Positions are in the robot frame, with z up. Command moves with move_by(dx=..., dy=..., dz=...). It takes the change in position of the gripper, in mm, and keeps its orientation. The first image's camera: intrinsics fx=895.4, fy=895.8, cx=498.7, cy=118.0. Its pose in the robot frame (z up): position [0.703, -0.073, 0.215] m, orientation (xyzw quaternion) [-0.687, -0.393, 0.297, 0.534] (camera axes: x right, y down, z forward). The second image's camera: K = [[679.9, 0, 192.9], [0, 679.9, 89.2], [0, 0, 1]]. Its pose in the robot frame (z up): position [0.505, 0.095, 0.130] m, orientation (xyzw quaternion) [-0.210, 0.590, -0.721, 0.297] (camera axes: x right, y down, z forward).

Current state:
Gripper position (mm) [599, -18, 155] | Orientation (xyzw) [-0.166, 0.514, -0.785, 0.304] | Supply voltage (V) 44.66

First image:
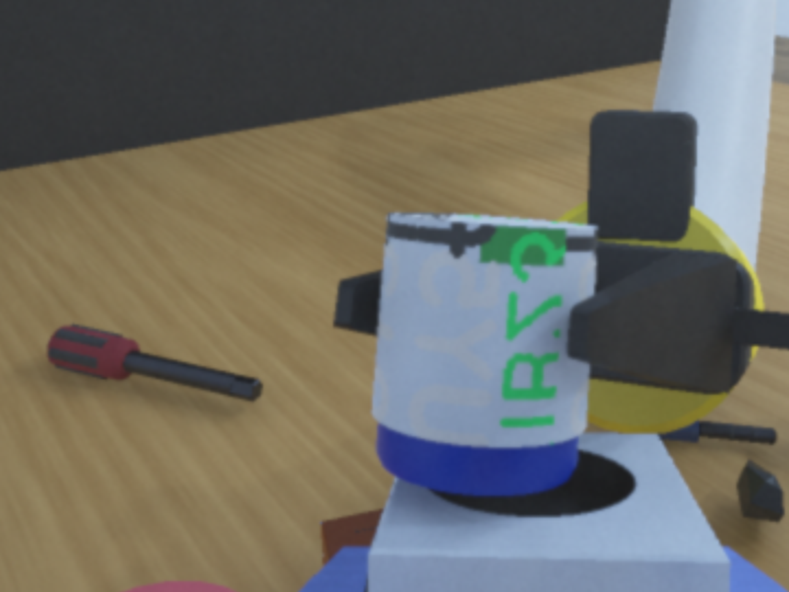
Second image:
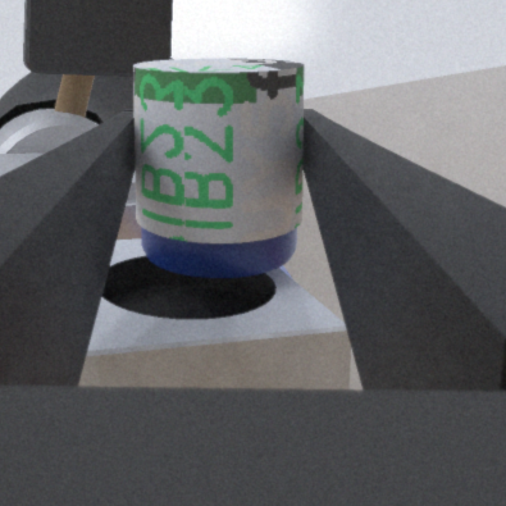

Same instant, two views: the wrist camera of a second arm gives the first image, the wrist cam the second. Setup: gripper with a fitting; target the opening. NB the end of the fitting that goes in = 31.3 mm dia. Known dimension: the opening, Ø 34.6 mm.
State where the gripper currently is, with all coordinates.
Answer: [599, -18, 155]

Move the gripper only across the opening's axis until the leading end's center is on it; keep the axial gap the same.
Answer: move_by(dx=-1, dy=10, dz=-2)

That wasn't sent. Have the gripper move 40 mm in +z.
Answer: move_by(dx=0, dy=0, dz=40)
